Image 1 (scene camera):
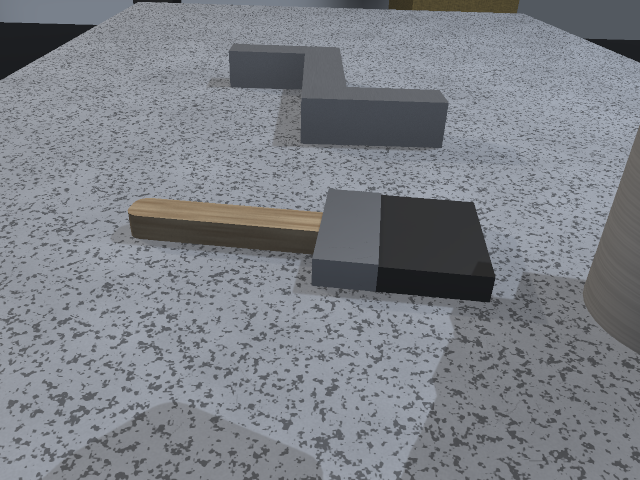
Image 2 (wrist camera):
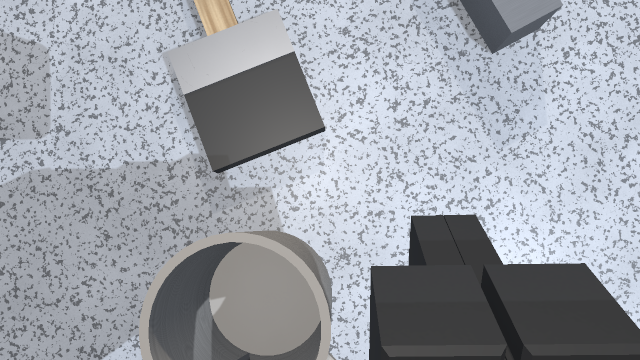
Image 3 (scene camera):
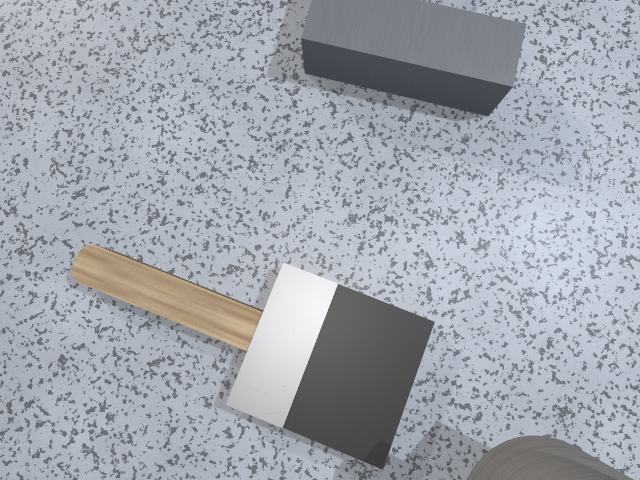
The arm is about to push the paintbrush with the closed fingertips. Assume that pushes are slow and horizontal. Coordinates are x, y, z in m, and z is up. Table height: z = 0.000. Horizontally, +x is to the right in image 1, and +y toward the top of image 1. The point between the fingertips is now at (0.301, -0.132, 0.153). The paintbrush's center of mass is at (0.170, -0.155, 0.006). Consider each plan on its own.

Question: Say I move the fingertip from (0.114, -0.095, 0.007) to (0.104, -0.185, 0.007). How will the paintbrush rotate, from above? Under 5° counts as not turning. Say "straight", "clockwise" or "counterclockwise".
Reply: counterclockwise

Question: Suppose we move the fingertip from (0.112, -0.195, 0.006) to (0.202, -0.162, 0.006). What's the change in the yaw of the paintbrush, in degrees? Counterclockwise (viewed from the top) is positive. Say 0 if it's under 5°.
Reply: 44

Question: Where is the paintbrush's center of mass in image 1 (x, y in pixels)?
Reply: (343, 234)
